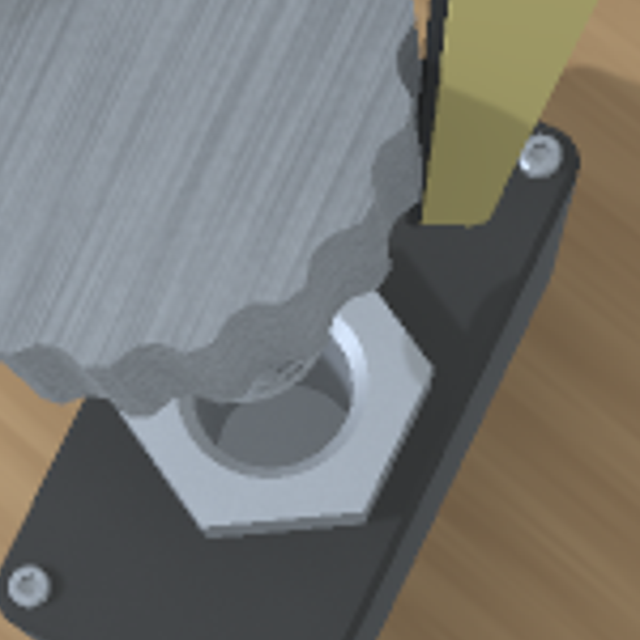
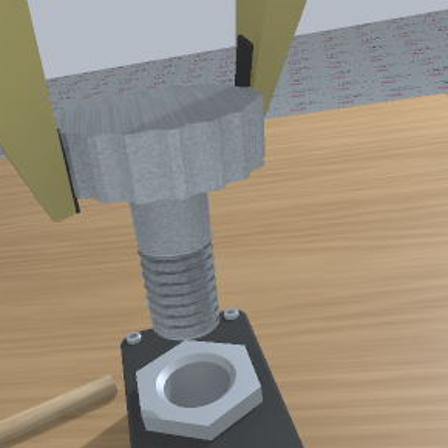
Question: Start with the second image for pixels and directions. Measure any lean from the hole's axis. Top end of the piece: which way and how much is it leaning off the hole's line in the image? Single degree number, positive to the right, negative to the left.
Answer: 4°
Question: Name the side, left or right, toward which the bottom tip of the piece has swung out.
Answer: left
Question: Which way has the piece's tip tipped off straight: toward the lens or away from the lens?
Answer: Toward the lens, by 3°.
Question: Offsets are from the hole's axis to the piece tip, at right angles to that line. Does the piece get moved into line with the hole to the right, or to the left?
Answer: left
